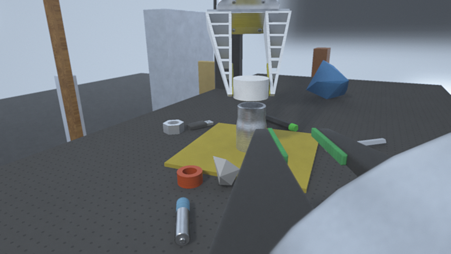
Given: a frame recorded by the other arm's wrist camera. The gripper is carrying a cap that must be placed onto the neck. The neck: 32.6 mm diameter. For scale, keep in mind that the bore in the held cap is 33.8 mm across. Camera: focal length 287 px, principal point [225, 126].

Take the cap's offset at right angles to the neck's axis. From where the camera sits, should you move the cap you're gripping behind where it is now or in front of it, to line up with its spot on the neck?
Behind
